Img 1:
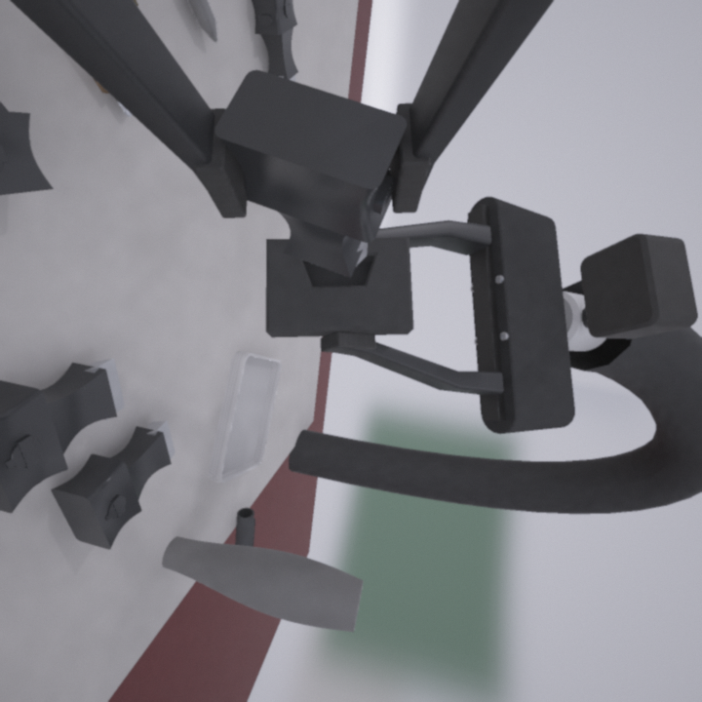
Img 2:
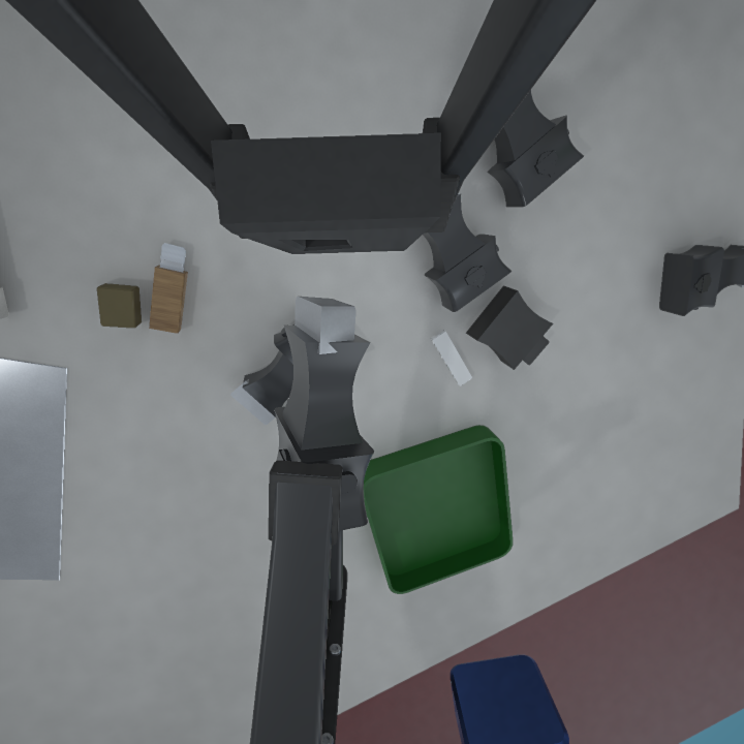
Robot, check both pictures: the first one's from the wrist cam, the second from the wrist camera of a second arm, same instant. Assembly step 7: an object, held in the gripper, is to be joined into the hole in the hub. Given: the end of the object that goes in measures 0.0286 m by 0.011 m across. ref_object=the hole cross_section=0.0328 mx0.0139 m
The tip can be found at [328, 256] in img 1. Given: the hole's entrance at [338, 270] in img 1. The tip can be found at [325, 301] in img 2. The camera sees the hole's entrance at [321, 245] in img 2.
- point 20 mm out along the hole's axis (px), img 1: [338, 252]
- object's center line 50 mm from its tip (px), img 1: [316, 165]
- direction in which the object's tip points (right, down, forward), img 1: [0.00, 0.24, 0.97]
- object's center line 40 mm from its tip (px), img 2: [319, 429]
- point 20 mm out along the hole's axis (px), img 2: [325, 319]
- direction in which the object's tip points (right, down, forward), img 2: [0.08, -0.96, -0.26]
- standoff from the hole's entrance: 1.5 cm
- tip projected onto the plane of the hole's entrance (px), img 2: [322, 246]
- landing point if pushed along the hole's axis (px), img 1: [328, 269]

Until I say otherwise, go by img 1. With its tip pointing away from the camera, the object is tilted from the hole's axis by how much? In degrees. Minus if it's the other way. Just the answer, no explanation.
-6

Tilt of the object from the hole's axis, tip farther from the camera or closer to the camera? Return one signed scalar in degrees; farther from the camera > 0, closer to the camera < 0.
-6

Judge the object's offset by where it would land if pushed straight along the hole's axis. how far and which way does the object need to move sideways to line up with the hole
4 mm right

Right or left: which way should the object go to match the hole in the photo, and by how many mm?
Right, 4 mm

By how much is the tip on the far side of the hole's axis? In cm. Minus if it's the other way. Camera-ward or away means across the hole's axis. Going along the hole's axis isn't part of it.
0.0

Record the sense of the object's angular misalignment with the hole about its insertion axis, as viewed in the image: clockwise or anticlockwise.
clockwise

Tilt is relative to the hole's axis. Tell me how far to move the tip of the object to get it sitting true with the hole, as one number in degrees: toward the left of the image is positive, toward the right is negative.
2°

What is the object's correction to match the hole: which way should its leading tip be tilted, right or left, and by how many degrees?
Left, 2 degrees
